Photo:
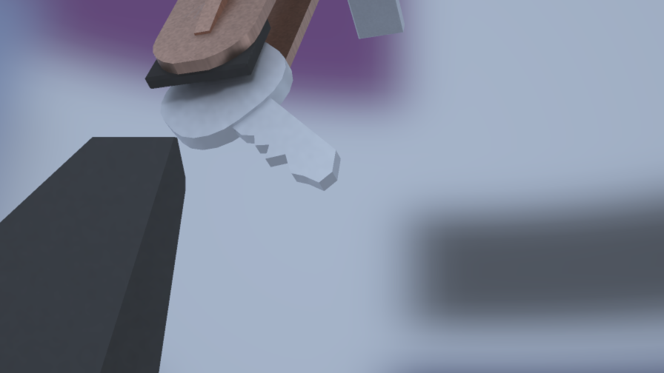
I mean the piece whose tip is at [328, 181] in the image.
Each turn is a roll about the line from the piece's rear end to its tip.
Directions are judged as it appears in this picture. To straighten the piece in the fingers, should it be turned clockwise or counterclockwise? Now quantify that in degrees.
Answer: clockwise, 7.4°
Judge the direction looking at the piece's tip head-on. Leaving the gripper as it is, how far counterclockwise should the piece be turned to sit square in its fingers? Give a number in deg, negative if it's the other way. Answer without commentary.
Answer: -7.4
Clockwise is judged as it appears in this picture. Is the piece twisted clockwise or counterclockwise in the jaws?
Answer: counterclockwise
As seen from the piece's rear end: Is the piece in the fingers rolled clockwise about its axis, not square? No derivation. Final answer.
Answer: yes
